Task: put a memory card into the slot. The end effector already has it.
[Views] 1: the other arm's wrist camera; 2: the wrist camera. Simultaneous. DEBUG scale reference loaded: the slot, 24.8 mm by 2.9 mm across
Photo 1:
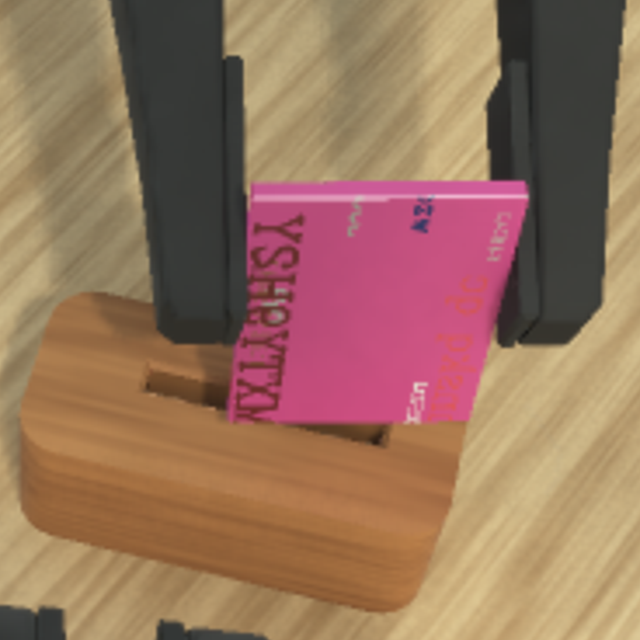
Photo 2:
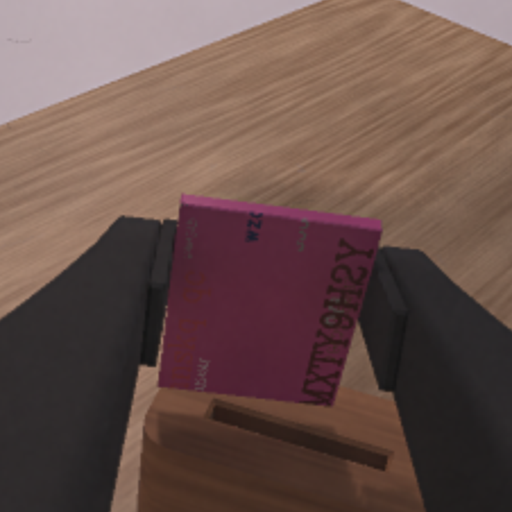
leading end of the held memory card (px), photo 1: (348, 415)
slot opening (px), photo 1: (265, 404)
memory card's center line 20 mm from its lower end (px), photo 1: (372, 281)
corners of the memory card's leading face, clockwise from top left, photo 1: (227, 407), (466, 406), (468, 422), (228, 424)
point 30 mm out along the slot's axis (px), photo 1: (302, 218)
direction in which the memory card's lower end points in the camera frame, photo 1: [-0.02, 0.57, 0.82]
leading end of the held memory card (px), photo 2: (245, 392)
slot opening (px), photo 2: (298, 434)
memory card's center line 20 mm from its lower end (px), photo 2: (267, 285)
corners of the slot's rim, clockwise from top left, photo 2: (215, 401), (389, 453), (385, 468), (208, 415)
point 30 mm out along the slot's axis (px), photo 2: (333, 257)
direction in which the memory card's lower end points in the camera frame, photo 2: [-0.15, 0.78, 0.60]
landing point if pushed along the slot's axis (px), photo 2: (243, 410)
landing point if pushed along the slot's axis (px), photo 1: (343, 433)
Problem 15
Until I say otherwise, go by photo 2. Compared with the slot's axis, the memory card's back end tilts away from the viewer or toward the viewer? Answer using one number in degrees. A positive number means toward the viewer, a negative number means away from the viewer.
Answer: 5
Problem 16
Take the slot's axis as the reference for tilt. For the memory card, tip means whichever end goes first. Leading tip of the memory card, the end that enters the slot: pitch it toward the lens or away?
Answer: Toward the lens
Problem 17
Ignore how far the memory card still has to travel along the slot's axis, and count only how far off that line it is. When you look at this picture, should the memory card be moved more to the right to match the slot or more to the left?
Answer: right
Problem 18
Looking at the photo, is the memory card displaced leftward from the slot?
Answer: Yes
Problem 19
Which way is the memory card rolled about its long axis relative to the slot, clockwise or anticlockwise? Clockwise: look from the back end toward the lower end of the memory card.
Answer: anticlockwise
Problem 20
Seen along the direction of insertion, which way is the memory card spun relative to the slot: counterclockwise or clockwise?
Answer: It's spun counterclockwise.
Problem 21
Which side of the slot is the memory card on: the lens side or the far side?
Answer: the far side
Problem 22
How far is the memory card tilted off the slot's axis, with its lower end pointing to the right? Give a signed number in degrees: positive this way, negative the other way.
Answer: -2
